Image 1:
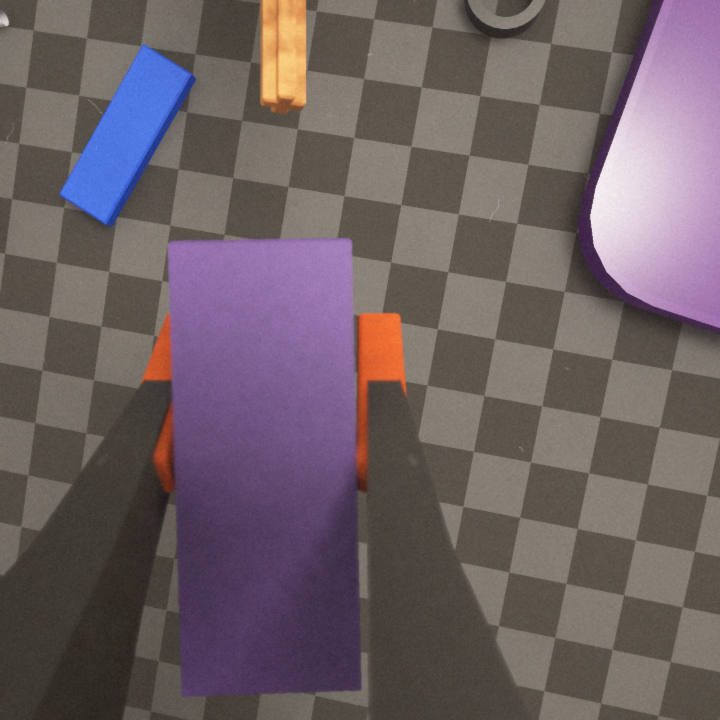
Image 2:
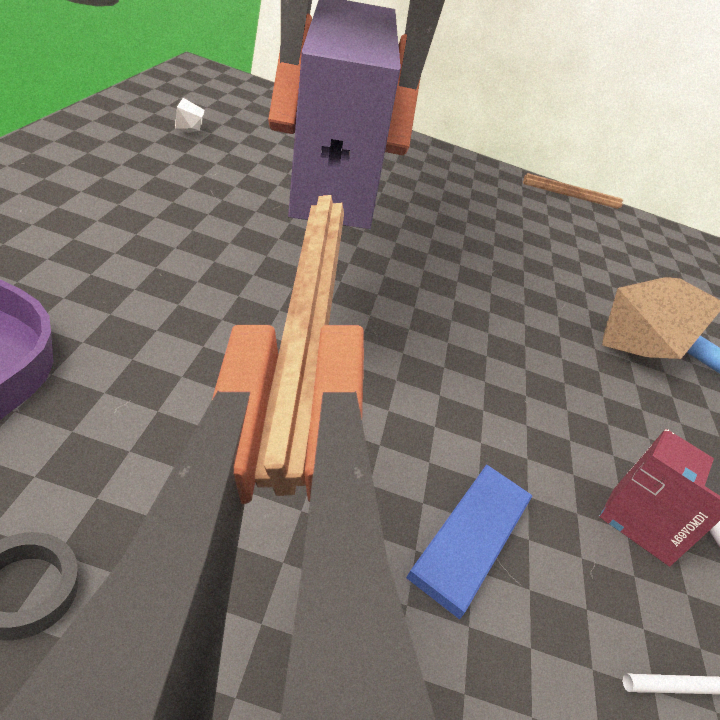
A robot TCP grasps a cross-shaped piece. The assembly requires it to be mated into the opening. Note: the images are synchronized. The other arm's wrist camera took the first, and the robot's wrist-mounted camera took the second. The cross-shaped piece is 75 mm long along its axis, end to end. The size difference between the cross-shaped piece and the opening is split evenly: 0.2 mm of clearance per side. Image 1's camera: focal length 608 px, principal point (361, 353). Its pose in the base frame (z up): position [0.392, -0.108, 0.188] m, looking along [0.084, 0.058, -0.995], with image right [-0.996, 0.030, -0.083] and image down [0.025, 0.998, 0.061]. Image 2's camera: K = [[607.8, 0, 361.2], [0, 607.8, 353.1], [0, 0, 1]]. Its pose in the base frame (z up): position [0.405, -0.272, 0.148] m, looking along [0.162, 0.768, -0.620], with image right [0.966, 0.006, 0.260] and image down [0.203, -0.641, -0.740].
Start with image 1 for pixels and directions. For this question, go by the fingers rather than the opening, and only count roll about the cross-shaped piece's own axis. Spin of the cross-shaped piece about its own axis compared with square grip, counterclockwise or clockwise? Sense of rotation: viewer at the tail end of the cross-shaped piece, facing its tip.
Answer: Counterclockwise
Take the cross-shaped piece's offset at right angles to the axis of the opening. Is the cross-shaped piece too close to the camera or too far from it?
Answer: Too far
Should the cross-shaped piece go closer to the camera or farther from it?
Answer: Closer
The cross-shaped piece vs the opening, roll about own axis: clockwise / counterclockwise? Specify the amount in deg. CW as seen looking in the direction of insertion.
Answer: 16 degrees counterclockwise
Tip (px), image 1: (283, 106)
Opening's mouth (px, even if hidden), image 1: (285, 261)
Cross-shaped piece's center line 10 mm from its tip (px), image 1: (283, 46)
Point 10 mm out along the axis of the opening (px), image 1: (283, 201)
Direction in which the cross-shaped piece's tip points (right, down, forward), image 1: [0.00, 1.00, 0.00]
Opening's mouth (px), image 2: (335, 153)
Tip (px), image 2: (327, 208)
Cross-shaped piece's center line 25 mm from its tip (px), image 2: (316, 271)
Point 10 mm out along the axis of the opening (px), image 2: (333, 170)
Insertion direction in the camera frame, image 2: [0.02, -0.66, 0.75]
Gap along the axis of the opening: 26.3 mm
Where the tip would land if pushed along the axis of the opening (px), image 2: (334, 160)
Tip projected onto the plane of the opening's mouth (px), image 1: (286, 262)
